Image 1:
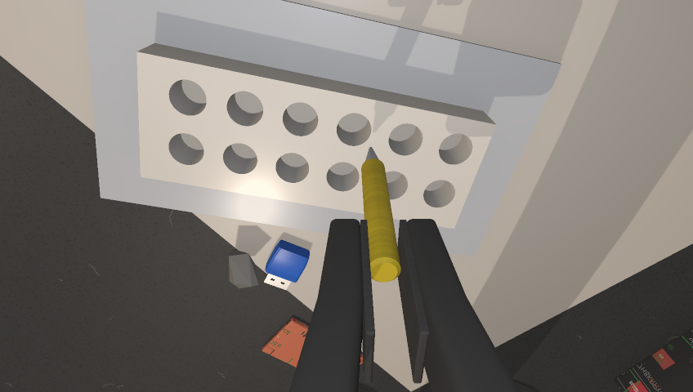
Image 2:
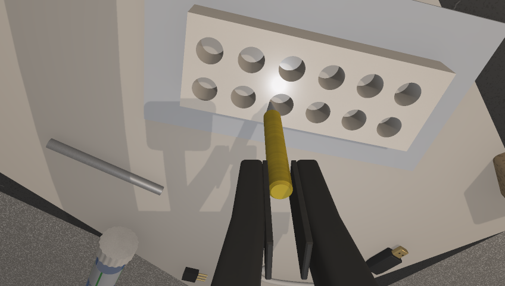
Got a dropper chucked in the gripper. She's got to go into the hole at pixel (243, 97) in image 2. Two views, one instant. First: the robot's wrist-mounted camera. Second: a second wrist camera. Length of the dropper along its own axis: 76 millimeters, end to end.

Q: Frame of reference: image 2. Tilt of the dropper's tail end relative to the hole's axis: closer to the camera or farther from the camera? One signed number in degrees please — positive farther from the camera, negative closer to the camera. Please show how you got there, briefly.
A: If it were straight, the dropper would be seen about 28° from end-on
It's seen about 25° from end-on
Its tail end leans 28 - 25 = 3° closer to the camera, so its tip points farther from the camera
So: -3
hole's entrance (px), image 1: [405, 139]
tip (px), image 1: [370, 148]
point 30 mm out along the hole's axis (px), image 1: [418, 169]
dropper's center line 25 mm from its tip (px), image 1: [374, 178]
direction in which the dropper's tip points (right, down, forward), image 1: [0.00, -0.54, 0.84]
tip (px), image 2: [270, 102]
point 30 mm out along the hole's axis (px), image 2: [240, 123]
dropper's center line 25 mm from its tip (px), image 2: [272, 124]
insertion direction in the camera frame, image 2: [0.03, -0.58, 0.81]
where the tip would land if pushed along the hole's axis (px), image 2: [270, 96]
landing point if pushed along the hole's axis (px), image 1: [369, 141]
